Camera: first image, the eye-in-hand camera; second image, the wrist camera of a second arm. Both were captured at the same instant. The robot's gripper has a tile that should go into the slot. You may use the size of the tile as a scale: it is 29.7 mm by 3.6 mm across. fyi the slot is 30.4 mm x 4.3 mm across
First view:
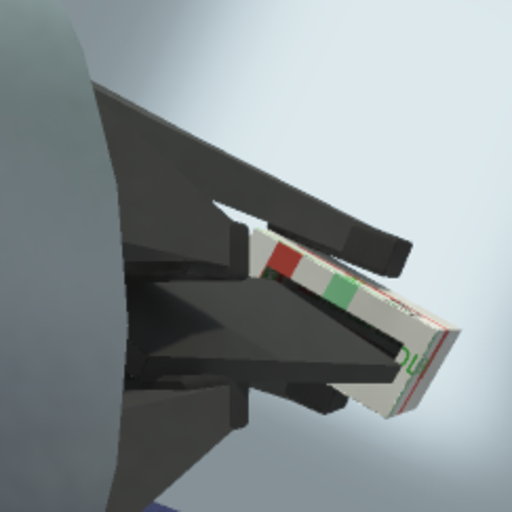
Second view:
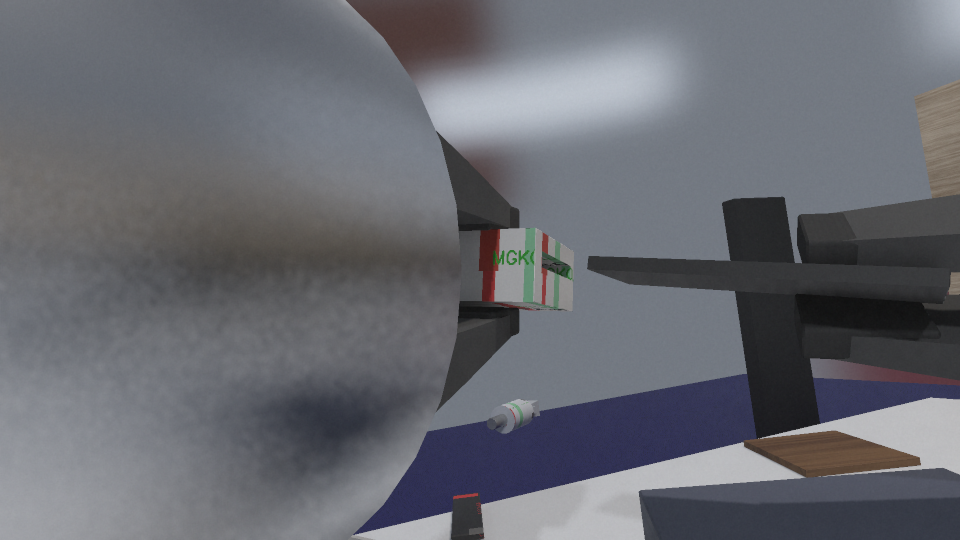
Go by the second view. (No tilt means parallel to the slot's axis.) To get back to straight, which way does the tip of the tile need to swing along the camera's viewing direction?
Toward the camera
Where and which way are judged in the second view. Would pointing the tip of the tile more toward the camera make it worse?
No
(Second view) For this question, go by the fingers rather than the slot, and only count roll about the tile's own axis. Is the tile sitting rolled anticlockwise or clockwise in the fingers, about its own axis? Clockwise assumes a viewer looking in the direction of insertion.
Clockwise
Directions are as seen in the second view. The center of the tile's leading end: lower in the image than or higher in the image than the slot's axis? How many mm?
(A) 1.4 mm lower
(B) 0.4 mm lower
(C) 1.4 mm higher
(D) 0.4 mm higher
A
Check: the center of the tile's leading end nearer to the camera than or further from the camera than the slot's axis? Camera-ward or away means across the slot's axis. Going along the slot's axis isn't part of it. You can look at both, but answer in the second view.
Further
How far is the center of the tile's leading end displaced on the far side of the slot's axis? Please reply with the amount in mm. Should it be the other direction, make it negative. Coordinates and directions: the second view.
4.8
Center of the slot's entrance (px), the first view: x=328, y=313
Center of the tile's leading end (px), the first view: x=331, y=330
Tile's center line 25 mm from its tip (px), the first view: x=261, y=324
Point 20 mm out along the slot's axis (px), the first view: x=301, y=312
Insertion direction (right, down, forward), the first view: [0.37, -0.02, 0.93]
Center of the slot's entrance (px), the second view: x=557, y=266
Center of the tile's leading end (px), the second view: x=609, y=271
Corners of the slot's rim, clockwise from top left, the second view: x=542, y=251, x=570, y=265, x=570, y=279, x=541, y=267
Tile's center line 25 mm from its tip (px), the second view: x=699, y=275
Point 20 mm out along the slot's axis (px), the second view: x=628, y=266
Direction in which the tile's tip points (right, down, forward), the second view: [-0.81, -0.05, 0.59]
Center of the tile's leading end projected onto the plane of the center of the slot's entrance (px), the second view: x=561, y=271
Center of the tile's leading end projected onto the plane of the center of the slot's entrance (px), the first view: x=349, y=330
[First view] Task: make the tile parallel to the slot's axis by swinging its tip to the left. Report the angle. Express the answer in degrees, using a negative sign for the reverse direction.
13
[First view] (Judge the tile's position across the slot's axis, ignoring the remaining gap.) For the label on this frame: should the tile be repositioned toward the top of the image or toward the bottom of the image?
Top
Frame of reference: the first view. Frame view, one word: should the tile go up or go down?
up
